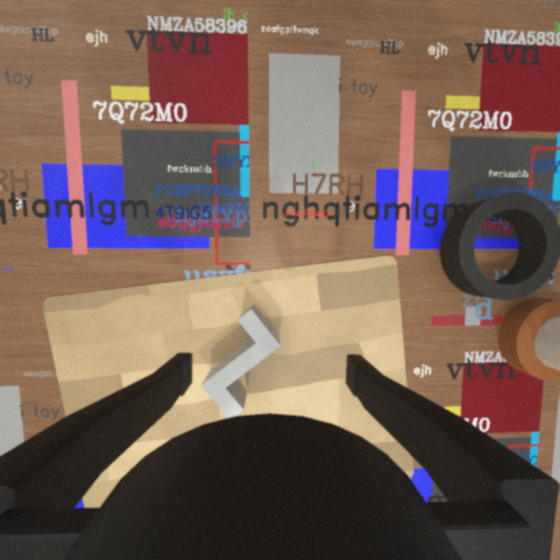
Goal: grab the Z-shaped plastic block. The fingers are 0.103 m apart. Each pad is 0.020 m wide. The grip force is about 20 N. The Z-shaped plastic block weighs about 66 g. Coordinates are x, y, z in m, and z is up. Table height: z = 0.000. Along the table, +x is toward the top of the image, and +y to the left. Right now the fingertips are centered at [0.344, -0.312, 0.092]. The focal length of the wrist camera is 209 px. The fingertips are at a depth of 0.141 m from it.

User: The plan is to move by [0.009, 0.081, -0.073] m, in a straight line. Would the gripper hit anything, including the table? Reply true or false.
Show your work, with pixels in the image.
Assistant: Path of the gripper's tip: [270, 368] to [190, 325]
Height above the table: 0.092 m to 0.020 m
After 0.093 m, a finger hits the Z-shaped plastic block at [253, 339].
Answer: true

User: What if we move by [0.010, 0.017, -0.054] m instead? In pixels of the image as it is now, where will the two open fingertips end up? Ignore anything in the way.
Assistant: [195, 328] and [307, 330]

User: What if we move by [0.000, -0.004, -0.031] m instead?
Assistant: [212, 349] and [338, 350]
